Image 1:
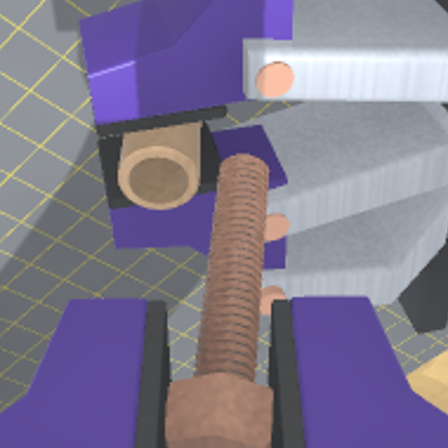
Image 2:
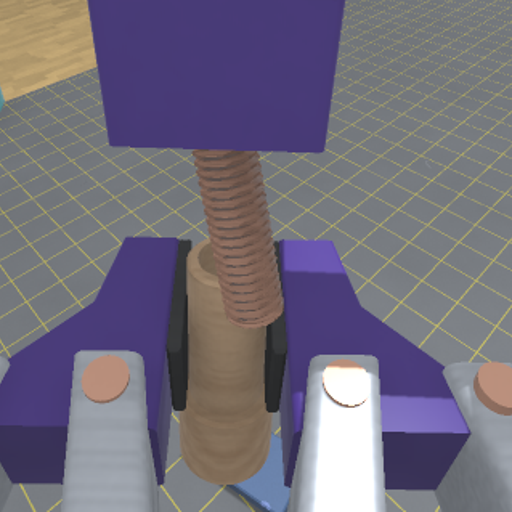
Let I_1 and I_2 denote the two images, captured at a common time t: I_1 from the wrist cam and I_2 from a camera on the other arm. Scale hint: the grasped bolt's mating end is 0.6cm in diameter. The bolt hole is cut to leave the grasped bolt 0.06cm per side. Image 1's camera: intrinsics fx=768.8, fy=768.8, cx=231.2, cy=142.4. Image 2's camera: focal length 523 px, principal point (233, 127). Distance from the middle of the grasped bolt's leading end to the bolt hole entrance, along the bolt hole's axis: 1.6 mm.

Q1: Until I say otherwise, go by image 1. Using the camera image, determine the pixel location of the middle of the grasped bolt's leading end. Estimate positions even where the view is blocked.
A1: (244, 169)
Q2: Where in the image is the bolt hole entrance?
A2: (158, 181)
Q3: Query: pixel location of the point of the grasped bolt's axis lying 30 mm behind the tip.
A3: (220, 422)
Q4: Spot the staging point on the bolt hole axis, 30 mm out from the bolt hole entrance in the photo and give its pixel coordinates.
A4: (139, 397)
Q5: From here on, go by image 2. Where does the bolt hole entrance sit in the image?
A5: (228, 257)
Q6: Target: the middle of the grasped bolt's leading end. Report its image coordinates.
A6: (254, 310)
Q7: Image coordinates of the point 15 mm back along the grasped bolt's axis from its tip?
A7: (229, 170)
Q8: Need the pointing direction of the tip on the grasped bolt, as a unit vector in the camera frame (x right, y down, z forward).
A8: [0.17, 0.94, 0.30]
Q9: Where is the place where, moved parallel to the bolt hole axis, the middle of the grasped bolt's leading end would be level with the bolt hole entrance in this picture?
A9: (254, 322)
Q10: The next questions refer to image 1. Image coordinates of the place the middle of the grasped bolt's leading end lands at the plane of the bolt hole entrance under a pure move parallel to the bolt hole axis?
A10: (244, 161)
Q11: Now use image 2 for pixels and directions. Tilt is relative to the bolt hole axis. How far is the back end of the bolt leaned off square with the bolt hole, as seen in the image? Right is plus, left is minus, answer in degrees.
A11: -11°
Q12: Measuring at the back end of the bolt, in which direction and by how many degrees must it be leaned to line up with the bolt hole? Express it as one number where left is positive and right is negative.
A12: -11°
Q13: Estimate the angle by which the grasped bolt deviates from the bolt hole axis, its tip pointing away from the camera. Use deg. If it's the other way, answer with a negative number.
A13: -6
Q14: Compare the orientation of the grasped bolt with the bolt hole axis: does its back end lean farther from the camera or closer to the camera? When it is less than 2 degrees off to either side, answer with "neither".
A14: Farther
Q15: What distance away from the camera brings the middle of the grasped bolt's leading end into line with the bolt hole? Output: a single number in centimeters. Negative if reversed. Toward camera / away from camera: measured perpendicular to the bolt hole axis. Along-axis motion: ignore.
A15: +1.02
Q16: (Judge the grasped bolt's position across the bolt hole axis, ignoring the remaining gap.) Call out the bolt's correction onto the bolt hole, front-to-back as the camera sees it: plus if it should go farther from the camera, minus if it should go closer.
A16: +10.2 mm
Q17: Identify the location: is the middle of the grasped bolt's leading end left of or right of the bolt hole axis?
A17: Right
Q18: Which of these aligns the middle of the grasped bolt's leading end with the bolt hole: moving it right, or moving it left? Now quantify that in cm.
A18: Left, 0.30 cm
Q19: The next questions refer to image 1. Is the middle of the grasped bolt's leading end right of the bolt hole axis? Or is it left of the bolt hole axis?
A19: Right
